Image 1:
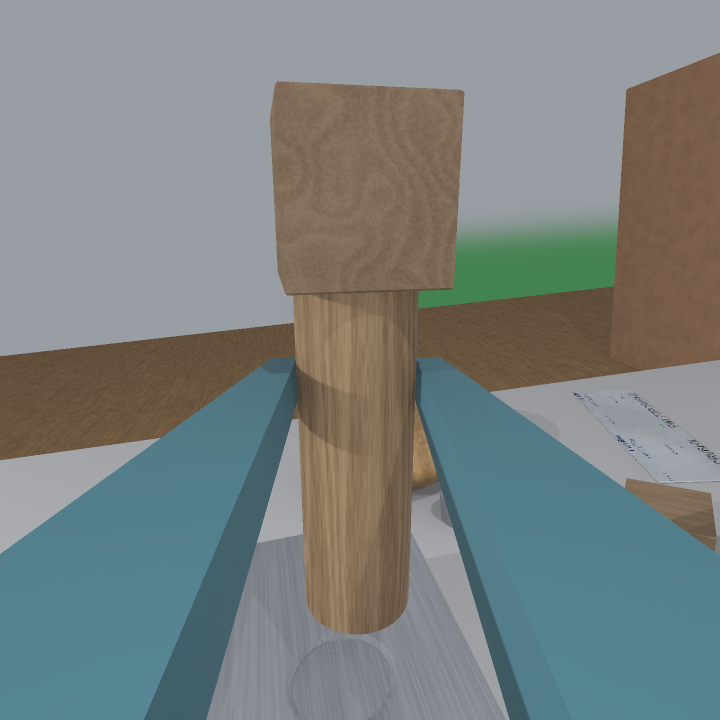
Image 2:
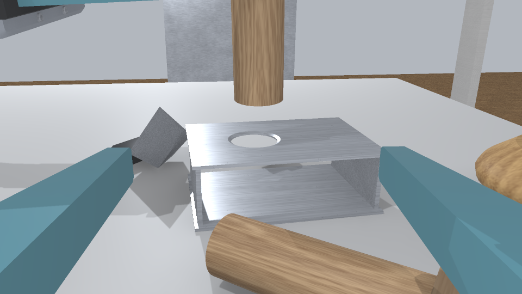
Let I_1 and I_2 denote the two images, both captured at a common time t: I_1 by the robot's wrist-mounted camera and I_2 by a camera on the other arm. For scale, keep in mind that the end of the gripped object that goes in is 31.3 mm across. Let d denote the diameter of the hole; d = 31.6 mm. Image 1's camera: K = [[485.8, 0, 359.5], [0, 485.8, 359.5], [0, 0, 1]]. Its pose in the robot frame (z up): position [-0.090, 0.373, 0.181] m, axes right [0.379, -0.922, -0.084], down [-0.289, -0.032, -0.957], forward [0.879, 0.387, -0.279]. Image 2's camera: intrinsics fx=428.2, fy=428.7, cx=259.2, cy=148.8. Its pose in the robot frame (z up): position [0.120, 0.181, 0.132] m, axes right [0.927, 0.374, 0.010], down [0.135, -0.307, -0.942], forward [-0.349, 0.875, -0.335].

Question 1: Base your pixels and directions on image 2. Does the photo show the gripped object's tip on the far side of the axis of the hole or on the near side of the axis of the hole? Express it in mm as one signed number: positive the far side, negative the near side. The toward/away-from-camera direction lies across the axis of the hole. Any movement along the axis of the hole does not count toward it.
-7.6

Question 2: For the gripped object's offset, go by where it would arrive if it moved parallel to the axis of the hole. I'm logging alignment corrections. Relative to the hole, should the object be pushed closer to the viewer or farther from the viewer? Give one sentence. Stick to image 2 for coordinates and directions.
It should be pushed farther from the viewer.

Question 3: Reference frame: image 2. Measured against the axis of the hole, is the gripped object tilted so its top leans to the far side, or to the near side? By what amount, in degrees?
5° to the near side

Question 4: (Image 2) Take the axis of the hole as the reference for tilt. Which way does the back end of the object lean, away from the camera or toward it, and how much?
Toward the camera, 5 degrees.

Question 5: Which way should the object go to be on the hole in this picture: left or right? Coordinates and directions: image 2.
left

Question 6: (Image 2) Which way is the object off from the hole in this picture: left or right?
right

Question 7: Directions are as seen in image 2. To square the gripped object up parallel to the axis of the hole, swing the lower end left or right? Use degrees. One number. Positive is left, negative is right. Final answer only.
1

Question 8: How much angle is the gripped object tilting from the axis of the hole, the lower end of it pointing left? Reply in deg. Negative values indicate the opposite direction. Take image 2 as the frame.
-1
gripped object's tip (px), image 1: (357, 591)
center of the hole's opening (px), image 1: (341, 676)
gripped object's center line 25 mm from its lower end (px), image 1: (356, 522)
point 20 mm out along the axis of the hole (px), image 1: (335, 625)
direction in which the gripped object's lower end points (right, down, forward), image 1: [0.00, 0.95, 0.30]
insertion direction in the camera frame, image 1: [0.08, 0.96, 0.28]
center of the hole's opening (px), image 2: (254, 138)
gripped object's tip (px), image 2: (258, 98)
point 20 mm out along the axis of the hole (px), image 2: (254, 110)
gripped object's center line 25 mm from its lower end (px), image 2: (258, 59)
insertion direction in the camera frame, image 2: [-0.01, 0.94, 0.34]
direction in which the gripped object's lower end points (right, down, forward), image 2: [0.01, 0.91, 0.41]
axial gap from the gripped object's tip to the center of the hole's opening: 29.5 mm
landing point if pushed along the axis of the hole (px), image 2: (258, 142)
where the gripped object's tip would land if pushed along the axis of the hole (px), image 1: (364, 667)
